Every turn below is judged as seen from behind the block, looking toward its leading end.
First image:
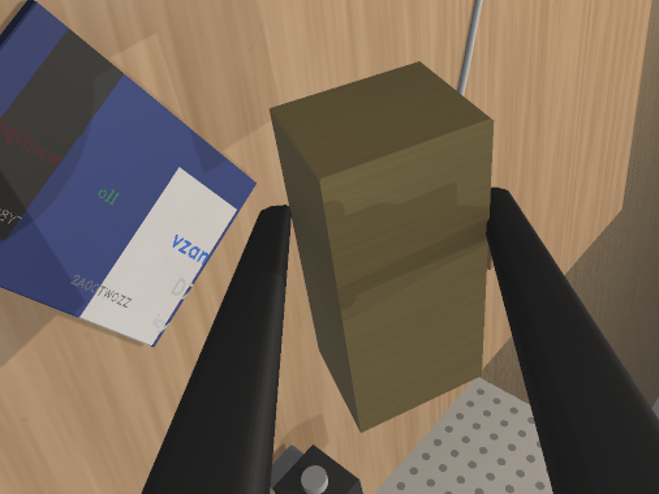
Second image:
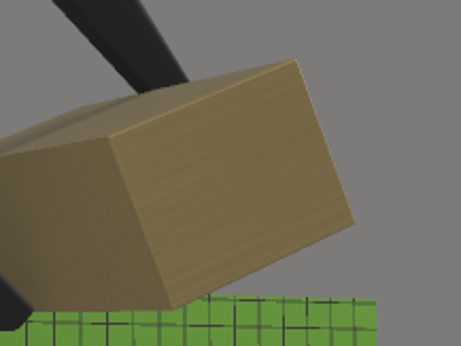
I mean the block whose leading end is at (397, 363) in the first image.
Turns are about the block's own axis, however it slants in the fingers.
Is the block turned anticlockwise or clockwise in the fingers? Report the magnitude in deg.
anticlockwise, 23°
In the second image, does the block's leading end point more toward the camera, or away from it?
toward
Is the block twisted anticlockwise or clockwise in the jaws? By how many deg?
anticlockwise, 23°
